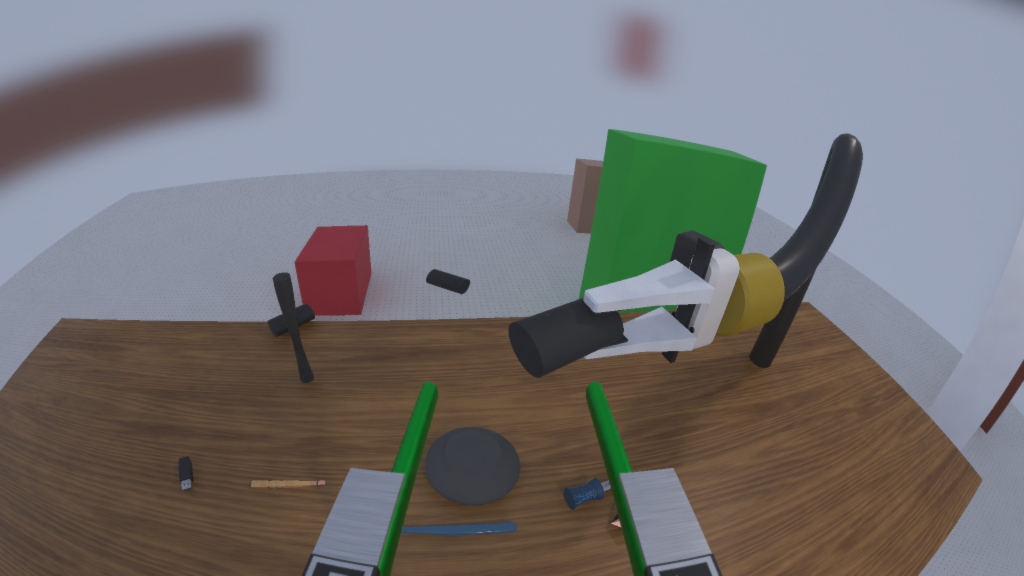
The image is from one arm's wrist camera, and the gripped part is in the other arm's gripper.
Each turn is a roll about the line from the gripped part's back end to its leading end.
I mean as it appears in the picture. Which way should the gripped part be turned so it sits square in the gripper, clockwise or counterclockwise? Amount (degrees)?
counterclockwise, 25°
